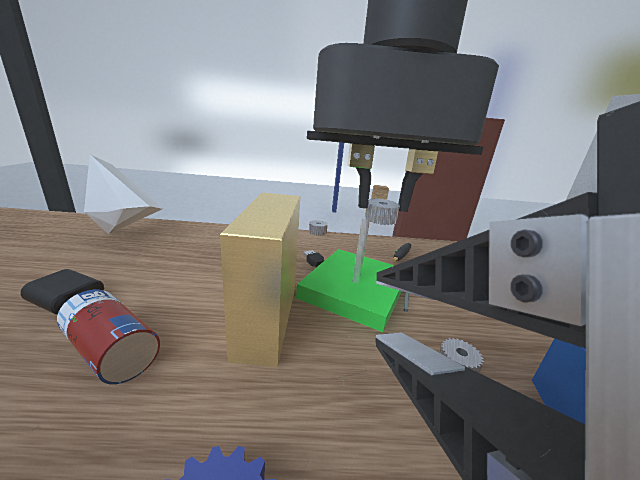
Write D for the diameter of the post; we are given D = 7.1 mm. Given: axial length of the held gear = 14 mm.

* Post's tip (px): [366, 218]
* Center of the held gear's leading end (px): [380, 219]
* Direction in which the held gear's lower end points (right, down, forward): [-0.08, 0.90, 0.42]
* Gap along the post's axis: 0.9 mm
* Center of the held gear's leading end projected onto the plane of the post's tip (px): [380, 220]

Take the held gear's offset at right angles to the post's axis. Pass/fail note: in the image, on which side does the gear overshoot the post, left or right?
Right
